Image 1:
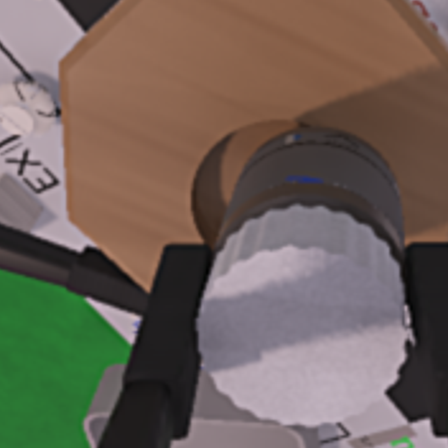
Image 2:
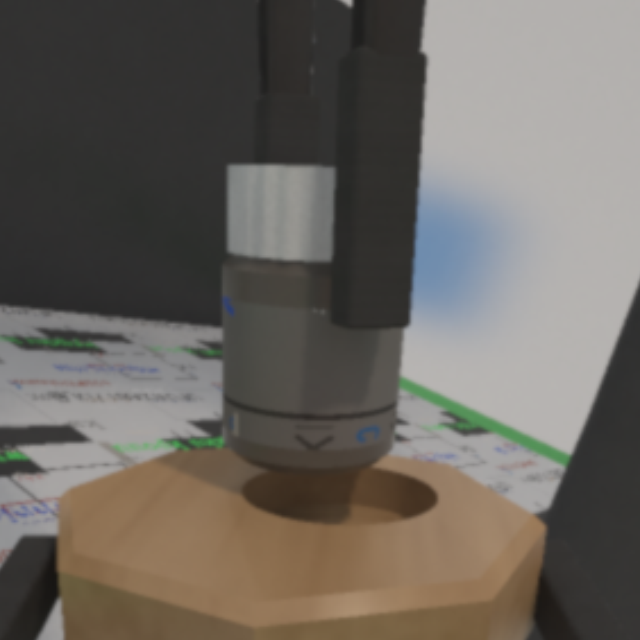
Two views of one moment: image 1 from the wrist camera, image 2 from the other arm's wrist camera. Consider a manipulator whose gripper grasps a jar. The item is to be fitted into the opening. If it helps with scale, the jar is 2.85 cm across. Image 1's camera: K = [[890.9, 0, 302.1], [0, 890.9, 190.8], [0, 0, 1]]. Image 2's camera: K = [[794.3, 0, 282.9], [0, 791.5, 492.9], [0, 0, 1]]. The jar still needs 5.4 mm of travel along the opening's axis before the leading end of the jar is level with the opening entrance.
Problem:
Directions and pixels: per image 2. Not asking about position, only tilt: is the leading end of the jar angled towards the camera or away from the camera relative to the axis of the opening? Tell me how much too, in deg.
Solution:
3° away

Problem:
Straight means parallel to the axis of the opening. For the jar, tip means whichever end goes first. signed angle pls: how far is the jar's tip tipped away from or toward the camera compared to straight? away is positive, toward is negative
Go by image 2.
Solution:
+3°

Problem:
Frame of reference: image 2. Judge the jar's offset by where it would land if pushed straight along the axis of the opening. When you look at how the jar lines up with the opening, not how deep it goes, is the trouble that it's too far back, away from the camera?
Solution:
Yes

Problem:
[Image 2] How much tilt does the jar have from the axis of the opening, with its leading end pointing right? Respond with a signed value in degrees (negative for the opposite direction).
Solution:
-1

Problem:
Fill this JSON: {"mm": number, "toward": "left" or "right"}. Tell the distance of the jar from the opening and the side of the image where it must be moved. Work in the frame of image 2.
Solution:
{"mm": 5.4, "toward": "right"}

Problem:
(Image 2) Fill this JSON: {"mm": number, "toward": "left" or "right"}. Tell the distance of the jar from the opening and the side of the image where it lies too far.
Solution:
{"mm": 5.4, "toward": "left"}
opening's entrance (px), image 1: (279, 204)
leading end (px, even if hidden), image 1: (317, 200)
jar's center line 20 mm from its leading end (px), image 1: (311, 254)
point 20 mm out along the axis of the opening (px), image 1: (276, 256)
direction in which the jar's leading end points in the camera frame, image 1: [0.07, -0.40, 0.91]
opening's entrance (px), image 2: (339, 491)
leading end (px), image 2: (307, 450)
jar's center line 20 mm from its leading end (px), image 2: (312, 330)
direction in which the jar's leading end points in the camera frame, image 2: [-0.03, 0.93, 0.37]
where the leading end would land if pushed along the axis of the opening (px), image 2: (306, 480)
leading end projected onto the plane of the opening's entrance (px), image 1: (317, 187)

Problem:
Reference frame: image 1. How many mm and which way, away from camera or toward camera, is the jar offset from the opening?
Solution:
3.3 mm toward the camera.

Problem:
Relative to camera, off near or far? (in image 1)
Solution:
Near

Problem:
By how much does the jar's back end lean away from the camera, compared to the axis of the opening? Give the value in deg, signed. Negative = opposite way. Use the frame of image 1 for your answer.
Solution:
0

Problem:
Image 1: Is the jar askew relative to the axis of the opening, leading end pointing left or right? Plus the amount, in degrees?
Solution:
4° right

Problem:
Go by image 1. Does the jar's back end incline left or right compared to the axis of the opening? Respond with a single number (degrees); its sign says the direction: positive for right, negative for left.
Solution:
-4
